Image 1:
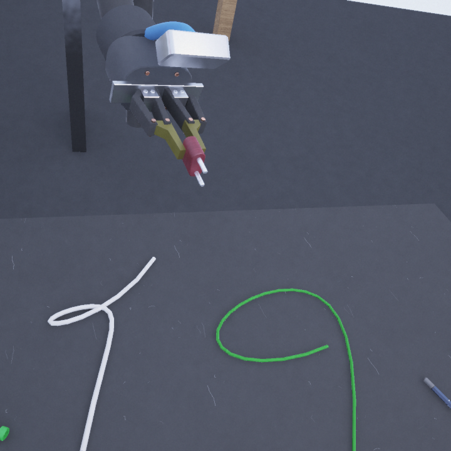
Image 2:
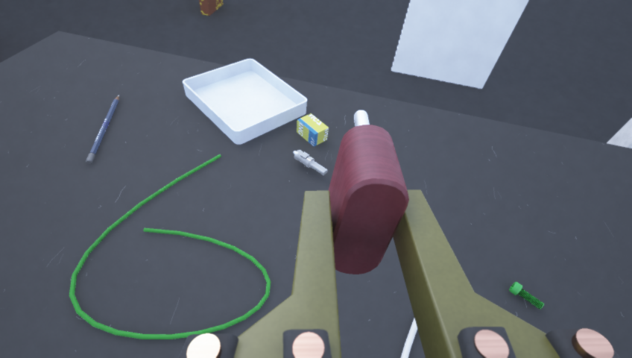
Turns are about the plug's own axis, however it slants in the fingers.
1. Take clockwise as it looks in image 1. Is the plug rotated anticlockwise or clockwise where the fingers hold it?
anticlockwise
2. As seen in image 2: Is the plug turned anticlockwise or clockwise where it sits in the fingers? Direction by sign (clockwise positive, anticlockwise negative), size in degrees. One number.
10
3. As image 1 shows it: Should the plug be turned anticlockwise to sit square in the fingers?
no
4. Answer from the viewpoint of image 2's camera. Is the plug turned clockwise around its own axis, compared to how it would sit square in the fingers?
yes
